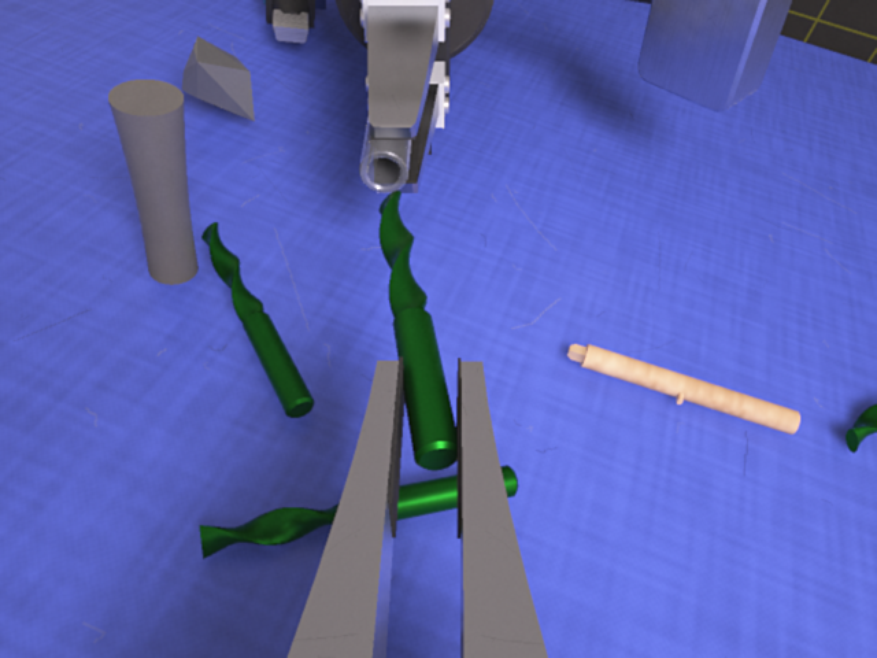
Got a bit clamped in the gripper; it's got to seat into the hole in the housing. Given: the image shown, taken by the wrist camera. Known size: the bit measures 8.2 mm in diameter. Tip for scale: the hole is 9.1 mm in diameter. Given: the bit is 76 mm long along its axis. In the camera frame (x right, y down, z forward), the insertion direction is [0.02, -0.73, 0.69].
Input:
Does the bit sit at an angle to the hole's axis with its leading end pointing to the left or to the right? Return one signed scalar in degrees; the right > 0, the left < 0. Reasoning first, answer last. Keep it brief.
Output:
Leading end at x=390, y=202
50 mm back along its center line: x=417, y=348
If it were straight, that would be at x=372, y=354
The difference has a component of 43.5 px to the right
At about 5.09 px/mm, that's 43.5 / 5.09 = 8.5 mm
Its rear end leans asin(8.5 / 50) = 10° that way, so its leading end points to the left
So: -10
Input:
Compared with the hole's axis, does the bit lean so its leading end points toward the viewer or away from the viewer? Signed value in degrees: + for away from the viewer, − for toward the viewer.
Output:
3
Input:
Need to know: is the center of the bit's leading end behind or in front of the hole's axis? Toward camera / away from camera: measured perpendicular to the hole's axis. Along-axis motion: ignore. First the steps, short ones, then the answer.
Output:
Leading end at x=390, y=202, hole at x=383, y=173
Gap along the axis ≈ 16.6 mm
Pushed straight in, it lands at x=394, y=165
Its miss has a component of 9.8 px toward the viewer
Scale that way ≈ 3.21 px/mm
Offset = 9.8 / 3.21 = 3.1 mm
So: in front
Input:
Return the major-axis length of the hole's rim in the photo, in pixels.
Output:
34 px
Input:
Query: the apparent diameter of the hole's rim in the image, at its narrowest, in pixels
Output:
29 px
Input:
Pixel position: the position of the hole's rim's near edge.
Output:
x=385, y=159
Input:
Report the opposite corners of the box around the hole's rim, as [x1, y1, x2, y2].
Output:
[366, 158, 400, 187]
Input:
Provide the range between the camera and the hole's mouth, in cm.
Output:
18.6 cm
